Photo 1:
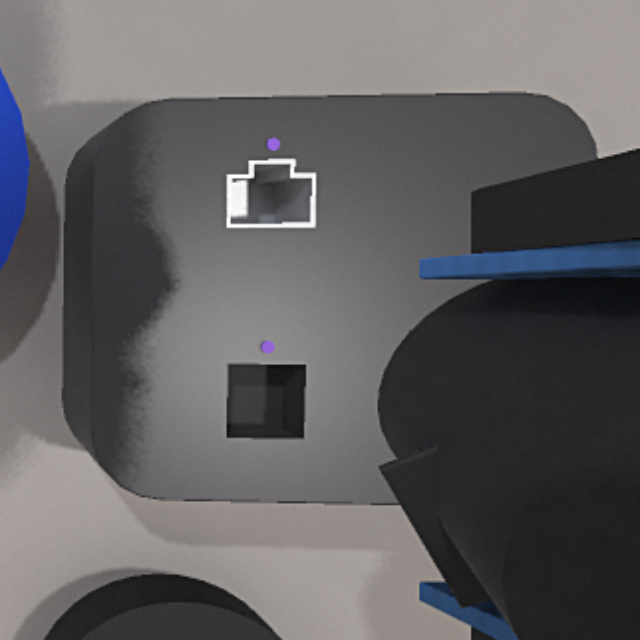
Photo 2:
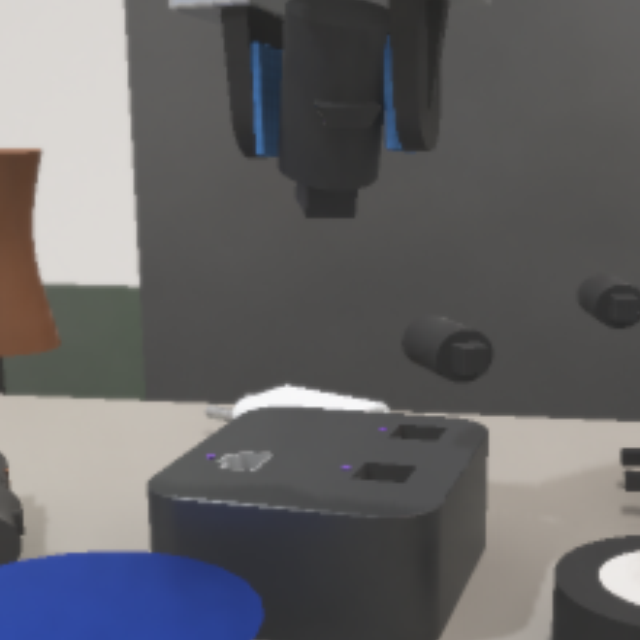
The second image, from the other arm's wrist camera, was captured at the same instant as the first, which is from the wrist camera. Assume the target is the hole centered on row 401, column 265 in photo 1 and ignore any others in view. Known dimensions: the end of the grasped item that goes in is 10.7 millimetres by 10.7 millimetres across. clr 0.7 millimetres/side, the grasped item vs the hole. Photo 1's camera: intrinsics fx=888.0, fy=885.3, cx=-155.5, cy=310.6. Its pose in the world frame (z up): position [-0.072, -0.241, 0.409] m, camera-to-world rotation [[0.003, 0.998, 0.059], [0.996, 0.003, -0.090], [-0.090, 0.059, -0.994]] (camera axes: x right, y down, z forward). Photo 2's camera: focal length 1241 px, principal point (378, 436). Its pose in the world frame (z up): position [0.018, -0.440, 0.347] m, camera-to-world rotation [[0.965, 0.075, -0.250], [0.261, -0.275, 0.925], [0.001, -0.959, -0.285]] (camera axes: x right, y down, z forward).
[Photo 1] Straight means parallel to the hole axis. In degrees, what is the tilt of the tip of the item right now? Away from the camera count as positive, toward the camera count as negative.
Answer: +11°

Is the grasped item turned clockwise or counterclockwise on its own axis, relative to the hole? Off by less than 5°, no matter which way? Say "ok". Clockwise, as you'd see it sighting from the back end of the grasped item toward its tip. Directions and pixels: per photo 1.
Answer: counterclockwise

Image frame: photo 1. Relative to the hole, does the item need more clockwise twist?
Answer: Yes.

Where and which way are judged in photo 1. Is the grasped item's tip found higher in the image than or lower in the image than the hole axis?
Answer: higher

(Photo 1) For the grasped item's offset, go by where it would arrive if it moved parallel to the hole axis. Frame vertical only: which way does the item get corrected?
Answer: Toward the bottom

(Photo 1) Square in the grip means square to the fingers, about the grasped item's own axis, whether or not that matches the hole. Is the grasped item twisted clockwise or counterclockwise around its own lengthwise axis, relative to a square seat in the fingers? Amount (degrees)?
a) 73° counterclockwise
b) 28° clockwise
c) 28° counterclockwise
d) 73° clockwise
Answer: c

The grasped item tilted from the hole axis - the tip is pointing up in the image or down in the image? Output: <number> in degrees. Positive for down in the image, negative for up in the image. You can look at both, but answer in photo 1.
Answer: -13

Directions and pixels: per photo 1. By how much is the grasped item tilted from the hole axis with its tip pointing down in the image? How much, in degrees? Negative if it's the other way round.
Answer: -13
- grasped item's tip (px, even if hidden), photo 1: (498, 361)
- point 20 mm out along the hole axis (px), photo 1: (320, 424)
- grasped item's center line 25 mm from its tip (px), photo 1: (623, 456)
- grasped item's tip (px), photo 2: (324, 208)
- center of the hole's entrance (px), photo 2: (384, 472)
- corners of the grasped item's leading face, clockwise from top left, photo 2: (296, 199), (342, 199), (353, 218), (306, 218)
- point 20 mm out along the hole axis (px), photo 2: (384, 385)
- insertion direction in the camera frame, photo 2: [0.00, 0.96, 0.28]
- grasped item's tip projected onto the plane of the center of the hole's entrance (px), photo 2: (327, 467)
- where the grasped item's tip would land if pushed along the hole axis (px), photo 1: (268, 320)

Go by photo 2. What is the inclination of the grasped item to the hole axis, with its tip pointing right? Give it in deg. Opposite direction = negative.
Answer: -5

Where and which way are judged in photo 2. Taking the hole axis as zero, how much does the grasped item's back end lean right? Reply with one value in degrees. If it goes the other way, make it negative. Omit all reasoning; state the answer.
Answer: +5
